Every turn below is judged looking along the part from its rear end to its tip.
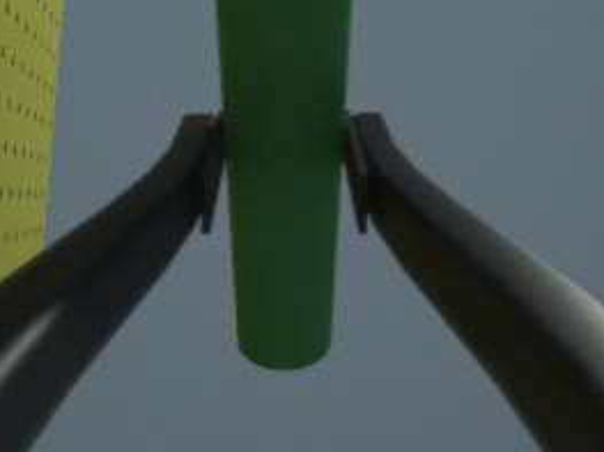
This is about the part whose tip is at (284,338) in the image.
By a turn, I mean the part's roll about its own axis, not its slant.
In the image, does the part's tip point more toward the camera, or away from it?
Away

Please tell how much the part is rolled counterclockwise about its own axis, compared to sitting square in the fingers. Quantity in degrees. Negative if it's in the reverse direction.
0
